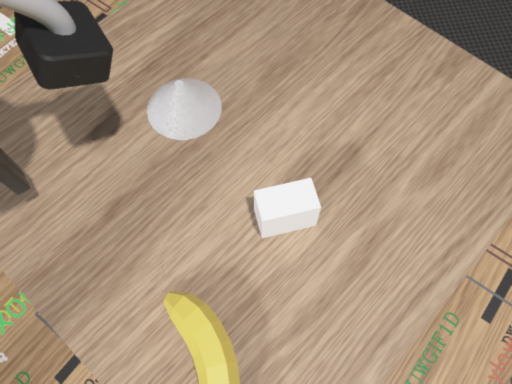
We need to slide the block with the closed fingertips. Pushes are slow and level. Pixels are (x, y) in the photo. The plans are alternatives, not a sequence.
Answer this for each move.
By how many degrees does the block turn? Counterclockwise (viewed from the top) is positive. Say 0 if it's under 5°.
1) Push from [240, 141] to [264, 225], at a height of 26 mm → 60
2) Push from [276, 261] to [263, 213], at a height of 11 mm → -47
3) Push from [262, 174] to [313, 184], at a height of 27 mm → -20
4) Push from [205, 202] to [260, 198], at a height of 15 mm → -7
